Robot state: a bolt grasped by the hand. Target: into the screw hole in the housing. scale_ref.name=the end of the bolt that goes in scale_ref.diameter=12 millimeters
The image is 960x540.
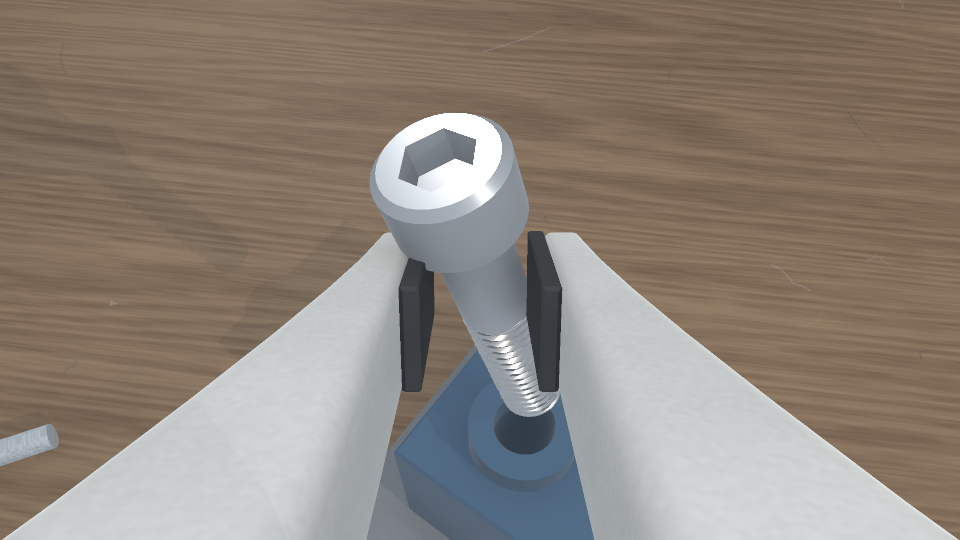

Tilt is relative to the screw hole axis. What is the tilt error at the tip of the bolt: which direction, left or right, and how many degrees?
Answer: Right, 14°

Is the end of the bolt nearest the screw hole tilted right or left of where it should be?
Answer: right

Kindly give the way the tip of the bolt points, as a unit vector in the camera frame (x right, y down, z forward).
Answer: [0.24, 0.57, 0.78]

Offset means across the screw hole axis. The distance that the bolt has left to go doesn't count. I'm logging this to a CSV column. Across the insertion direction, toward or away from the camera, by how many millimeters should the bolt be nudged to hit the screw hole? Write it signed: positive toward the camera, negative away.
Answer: 1.6

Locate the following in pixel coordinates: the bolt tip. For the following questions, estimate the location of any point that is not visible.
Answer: (531, 389)

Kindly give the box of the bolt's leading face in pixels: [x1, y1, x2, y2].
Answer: [502, 363, 561, 417]

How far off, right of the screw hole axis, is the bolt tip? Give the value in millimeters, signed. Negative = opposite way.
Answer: 0.5

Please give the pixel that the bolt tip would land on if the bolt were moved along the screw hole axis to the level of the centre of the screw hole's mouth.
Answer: (527, 417)

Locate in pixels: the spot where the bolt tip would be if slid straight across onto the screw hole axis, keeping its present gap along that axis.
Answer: (527, 396)

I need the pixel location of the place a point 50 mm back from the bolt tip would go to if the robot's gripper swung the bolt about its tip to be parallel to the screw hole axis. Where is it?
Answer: (553, 231)

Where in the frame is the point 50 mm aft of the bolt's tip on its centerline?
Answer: (464, 226)
